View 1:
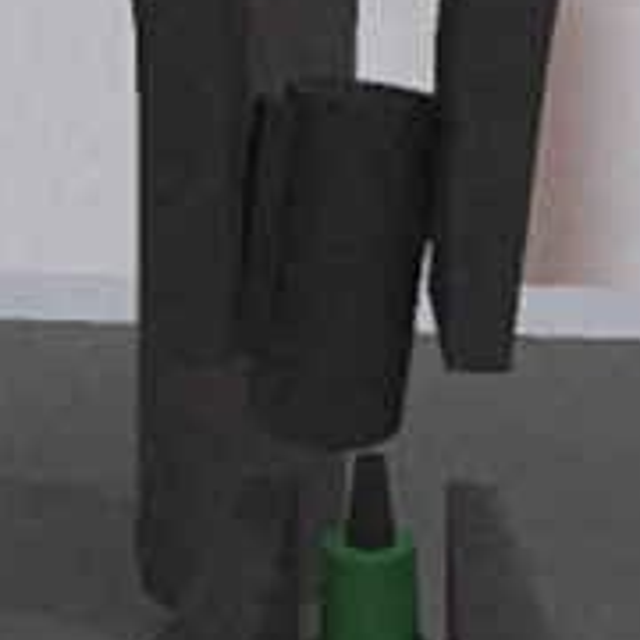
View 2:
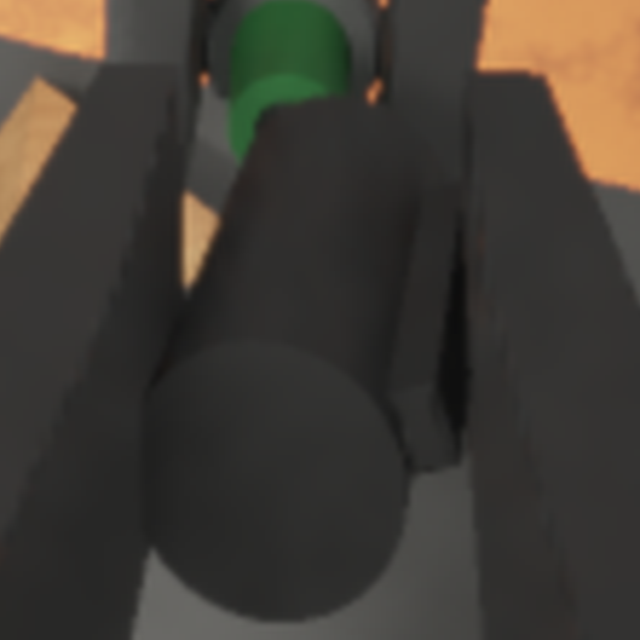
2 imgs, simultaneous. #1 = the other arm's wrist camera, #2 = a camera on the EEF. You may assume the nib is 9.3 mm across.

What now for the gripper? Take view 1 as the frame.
Swing the held marker cap's tail end 7° left and 5° away from the camera, pivoting on its leading end. Move the held marker cap 4 mm right and 2 mm away from the camera. Then slide it straight on.
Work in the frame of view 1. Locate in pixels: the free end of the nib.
(370, 457)
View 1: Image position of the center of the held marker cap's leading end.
(323, 414)
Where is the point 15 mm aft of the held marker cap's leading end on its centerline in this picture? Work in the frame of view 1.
(345, 247)
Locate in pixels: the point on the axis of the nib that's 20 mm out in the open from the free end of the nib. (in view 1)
(370, 234)
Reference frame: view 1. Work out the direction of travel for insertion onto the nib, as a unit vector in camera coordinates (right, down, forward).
[0.00, 1.00, 0.01]
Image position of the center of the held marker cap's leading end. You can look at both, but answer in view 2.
(344, 198)
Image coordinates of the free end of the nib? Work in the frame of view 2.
(282, 189)
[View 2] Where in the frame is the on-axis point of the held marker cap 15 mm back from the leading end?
(308, 326)
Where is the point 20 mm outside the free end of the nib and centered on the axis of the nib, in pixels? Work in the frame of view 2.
(268, 393)
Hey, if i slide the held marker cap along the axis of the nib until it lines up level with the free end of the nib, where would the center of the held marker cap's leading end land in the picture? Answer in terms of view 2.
(344, 157)
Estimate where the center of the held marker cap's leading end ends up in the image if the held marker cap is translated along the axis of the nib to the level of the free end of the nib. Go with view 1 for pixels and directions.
(323, 468)
